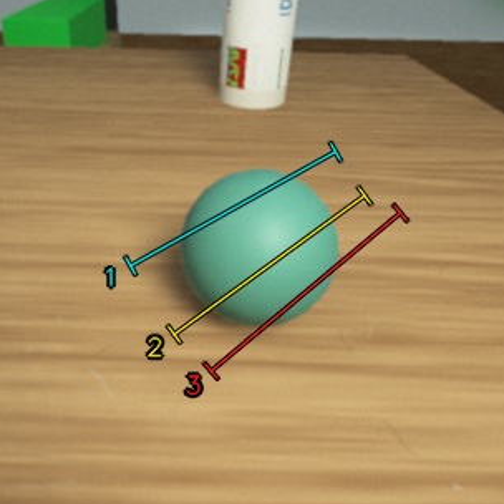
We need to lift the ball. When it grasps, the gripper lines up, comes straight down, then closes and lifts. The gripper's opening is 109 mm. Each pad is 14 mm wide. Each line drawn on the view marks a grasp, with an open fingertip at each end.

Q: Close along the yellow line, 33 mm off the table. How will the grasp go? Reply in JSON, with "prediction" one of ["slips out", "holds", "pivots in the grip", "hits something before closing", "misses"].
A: {"prediction": "holds"}
